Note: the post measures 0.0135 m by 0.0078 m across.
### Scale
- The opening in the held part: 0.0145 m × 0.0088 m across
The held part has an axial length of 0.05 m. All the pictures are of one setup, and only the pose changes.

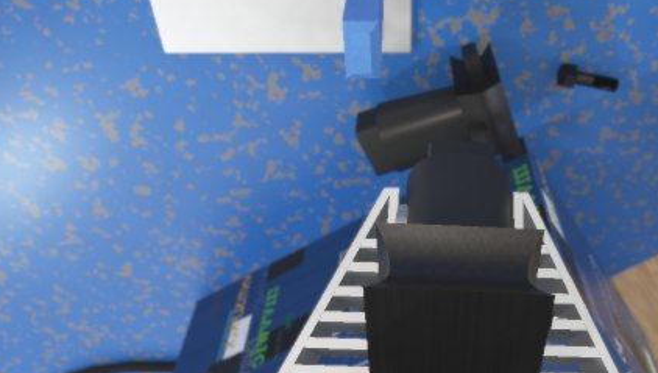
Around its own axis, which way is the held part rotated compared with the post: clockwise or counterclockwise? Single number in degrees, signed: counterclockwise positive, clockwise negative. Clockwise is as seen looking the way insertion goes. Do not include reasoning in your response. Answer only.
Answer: 0

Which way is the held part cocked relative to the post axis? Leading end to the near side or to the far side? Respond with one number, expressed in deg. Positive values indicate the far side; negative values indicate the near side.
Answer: 3

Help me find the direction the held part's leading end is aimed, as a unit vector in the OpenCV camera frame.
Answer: [0.03, -0.58, 0.81]

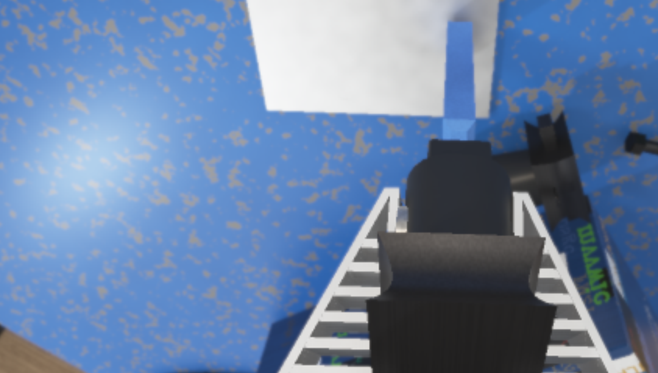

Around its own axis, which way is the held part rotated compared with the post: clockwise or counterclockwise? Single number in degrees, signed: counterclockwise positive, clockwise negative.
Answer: 0

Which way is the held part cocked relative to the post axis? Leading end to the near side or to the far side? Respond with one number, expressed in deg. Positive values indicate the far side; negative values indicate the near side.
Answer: 0

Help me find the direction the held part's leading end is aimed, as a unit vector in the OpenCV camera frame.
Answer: [0.02, -0.62, 0.79]

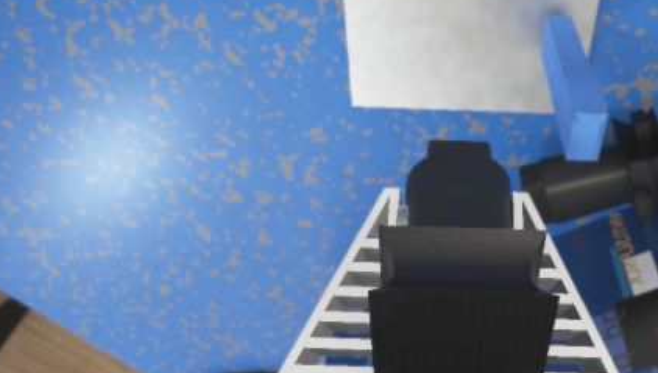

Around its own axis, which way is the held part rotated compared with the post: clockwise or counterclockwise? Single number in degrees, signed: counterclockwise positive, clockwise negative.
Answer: 0

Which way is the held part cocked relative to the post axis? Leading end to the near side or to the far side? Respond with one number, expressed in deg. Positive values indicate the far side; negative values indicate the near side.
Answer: 2

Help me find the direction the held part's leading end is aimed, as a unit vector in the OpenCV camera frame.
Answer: [0.01, -0.59, 0.81]

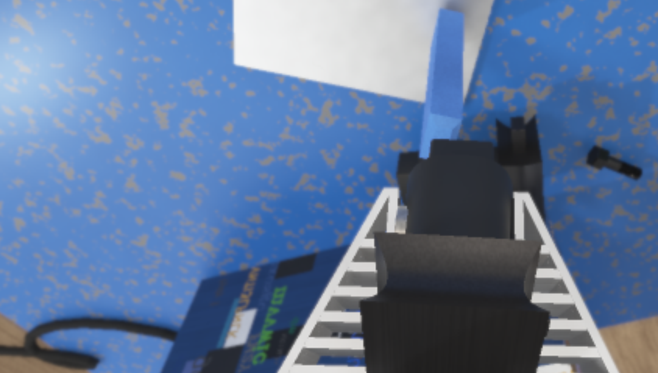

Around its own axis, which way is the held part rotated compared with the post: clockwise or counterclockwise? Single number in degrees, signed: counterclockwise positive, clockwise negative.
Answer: 11

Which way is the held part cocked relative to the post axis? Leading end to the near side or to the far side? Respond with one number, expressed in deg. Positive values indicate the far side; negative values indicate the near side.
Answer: 2

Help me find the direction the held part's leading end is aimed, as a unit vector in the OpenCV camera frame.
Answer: [0.05, -0.63, 0.78]

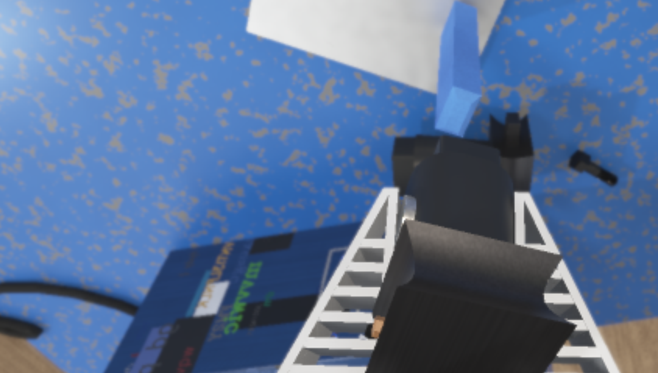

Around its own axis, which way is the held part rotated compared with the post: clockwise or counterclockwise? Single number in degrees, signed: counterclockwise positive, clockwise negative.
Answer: 3

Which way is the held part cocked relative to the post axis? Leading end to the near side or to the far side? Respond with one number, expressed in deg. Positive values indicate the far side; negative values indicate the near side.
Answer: 0

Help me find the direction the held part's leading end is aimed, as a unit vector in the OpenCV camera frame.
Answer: [0.02, -0.62, 0.79]

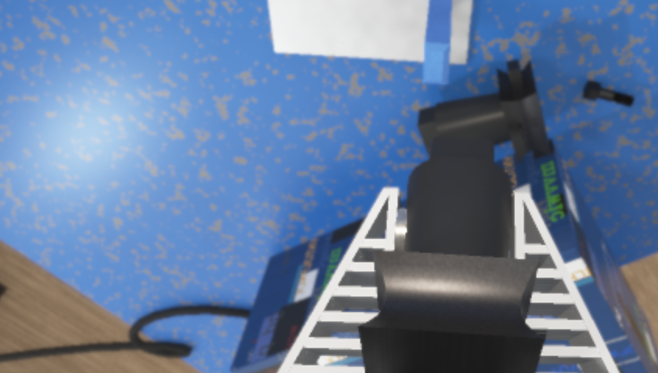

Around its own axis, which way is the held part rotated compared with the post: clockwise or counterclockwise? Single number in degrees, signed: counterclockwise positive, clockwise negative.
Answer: 2

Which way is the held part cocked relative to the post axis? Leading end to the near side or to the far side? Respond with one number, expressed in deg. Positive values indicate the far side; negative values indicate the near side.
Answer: -7

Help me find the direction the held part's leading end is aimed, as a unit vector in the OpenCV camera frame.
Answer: [0.06, -0.70, 0.71]
